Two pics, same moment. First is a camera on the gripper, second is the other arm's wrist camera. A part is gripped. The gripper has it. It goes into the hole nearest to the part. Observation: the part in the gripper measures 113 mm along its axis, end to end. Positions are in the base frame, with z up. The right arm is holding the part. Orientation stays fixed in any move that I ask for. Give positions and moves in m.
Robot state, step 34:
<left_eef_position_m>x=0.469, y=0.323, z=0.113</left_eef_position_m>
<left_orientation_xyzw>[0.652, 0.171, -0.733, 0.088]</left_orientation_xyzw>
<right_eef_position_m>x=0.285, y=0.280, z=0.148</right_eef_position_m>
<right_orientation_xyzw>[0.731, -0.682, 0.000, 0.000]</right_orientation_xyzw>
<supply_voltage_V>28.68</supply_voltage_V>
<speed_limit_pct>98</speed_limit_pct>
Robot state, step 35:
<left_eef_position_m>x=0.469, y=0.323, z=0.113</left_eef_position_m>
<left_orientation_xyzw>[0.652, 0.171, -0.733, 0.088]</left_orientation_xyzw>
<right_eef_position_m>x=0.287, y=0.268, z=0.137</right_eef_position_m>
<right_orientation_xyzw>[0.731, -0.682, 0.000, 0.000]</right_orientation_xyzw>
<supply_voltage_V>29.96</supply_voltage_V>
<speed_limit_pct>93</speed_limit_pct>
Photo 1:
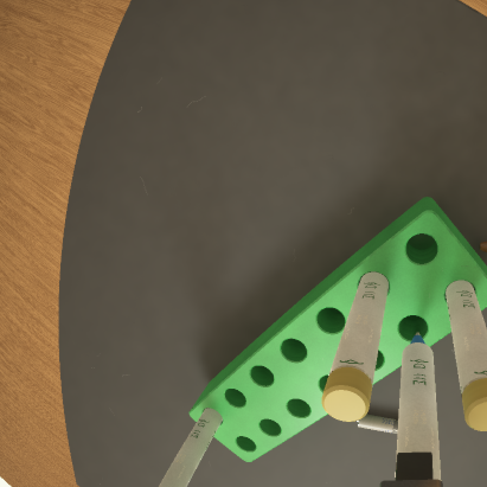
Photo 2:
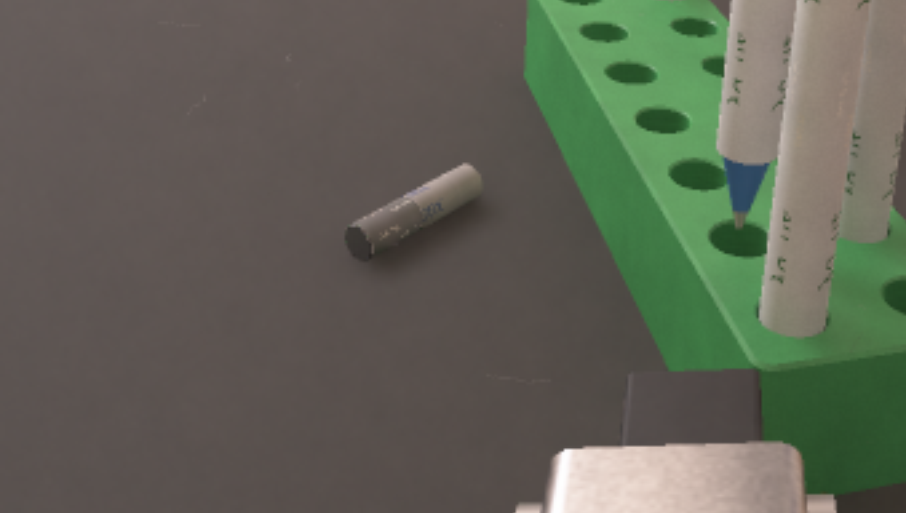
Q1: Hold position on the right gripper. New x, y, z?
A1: x=0.287, y=0.268, z=0.137
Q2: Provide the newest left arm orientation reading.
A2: [0.652, 0.171, -0.733, 0.088]
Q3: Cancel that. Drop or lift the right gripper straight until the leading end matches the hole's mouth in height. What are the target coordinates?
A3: x=0.287, y=0.268, z=0.133
